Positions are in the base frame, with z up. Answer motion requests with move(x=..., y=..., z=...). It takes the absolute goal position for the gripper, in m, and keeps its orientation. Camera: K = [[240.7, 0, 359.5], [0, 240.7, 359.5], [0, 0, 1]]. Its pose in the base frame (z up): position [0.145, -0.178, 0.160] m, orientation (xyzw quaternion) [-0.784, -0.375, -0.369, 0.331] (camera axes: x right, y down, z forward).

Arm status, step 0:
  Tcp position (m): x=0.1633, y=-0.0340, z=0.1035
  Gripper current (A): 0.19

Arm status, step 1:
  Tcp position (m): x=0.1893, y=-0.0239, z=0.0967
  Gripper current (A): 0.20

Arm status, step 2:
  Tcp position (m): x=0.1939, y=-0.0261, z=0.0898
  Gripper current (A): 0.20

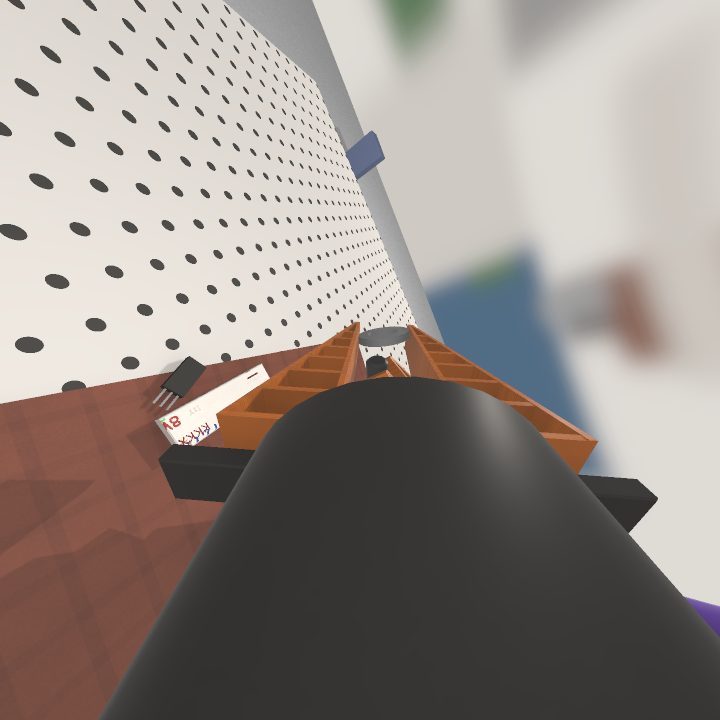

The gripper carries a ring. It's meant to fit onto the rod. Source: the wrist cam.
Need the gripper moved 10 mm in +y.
move(x=0.1939, y=-0.0161, z=0.0898)

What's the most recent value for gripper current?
0.20 A

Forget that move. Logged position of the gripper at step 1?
x=0.1893, y=-0.0239, z=0.0967
